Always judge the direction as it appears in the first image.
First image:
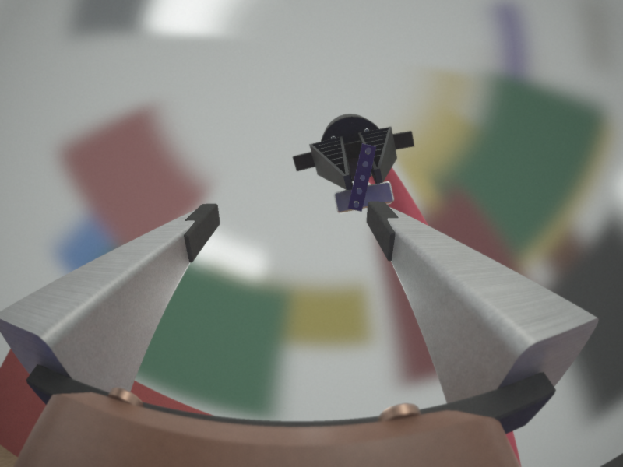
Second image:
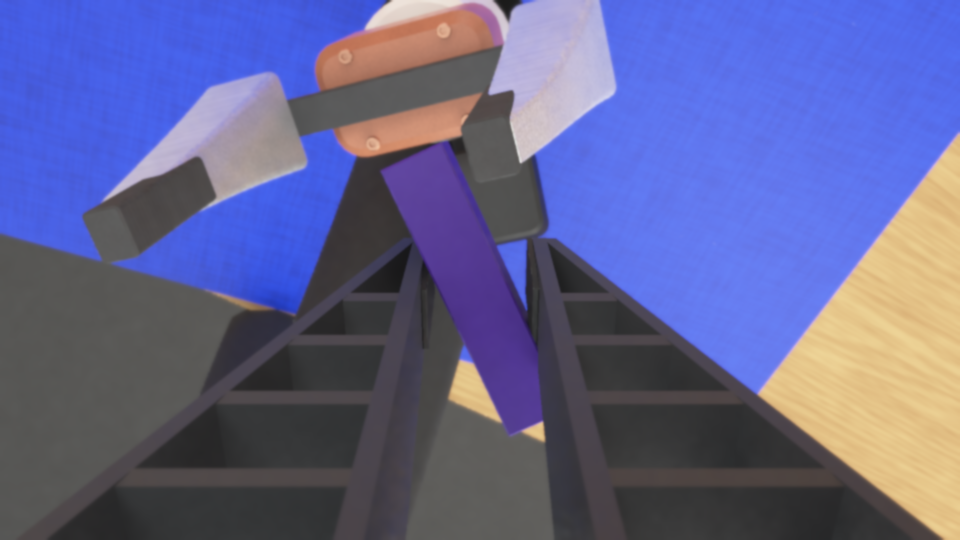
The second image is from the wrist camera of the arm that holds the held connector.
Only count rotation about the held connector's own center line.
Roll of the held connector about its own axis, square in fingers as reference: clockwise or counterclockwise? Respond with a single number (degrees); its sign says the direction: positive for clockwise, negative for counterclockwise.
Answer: 25
